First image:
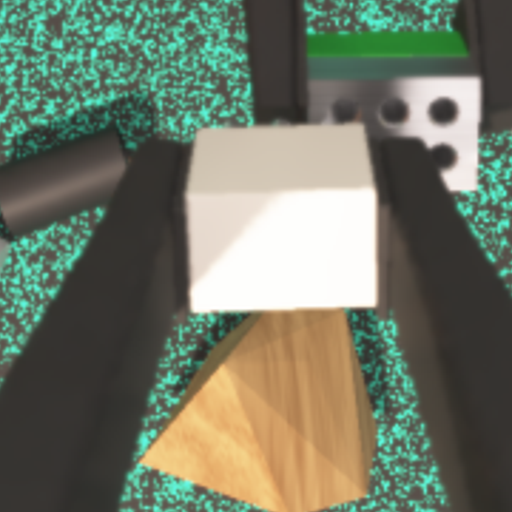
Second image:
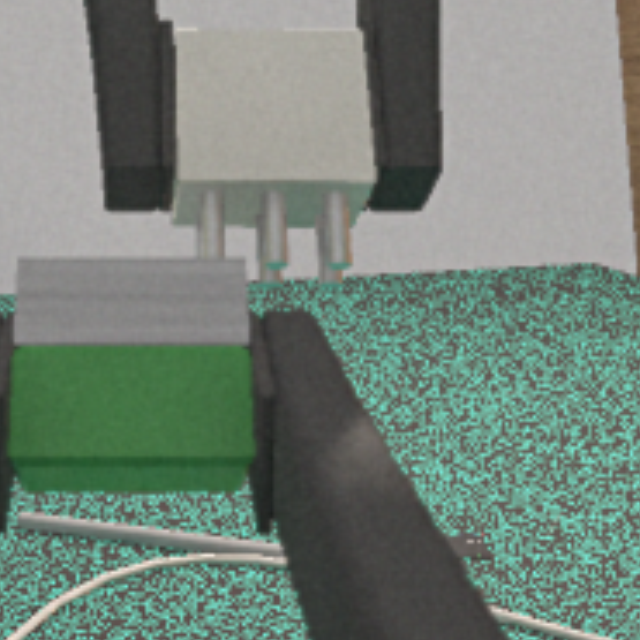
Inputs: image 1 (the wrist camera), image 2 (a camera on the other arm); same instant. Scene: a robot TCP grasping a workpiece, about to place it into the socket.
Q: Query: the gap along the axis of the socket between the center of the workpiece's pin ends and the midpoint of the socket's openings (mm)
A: 2 mm
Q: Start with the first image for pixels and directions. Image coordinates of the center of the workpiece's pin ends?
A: (281, 151)
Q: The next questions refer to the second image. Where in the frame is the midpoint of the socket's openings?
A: (131, 283)
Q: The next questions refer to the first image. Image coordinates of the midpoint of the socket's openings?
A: (393, 135)
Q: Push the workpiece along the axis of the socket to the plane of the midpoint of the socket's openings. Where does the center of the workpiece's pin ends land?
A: (281, 147)
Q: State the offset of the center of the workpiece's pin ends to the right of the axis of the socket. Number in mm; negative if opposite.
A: -18
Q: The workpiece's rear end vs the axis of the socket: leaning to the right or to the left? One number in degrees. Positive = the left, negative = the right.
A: 0
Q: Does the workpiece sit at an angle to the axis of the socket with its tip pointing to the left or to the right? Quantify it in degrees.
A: 0°
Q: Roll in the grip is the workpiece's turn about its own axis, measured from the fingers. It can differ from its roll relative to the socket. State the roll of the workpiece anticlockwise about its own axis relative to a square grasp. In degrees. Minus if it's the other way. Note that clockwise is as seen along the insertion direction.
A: 1
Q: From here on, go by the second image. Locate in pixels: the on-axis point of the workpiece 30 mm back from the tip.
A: (262, 65)
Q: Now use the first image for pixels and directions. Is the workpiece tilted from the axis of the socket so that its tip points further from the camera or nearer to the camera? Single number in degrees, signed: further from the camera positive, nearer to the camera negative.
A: 0
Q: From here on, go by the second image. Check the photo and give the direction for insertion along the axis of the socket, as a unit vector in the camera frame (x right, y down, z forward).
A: [0.00, 0.88, -0.48]
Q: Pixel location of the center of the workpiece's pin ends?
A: (273, 275)
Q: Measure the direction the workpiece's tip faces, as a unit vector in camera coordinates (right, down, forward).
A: [0.00, 0.88, -0.48]
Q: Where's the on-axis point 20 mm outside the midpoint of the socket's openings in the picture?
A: (131, 137)
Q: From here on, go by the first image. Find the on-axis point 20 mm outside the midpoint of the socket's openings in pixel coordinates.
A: (407, 193)
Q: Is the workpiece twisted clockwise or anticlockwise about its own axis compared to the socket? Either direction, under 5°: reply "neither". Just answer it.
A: neither
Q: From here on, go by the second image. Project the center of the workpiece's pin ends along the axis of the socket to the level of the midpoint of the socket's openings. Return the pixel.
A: (274, 287)
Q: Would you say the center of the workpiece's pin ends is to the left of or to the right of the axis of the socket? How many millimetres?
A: right, 18 mm
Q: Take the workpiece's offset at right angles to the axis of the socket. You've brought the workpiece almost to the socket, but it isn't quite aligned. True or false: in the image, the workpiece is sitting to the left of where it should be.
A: False
